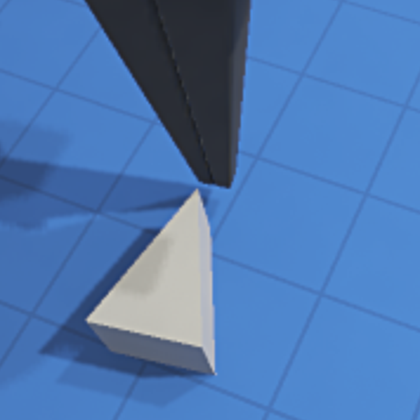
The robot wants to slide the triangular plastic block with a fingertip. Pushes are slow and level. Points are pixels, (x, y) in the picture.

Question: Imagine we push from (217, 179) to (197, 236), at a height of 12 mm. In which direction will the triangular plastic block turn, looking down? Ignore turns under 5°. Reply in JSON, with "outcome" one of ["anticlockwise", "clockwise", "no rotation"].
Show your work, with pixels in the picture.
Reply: In the picture, it goes mostly down.
The center of mass is at (171, 300).
The push's line passes through the center of mass.
Pushing down, through the center of mass, slides it with almost no turn.
Answer: {"outcome": "no rotation"}
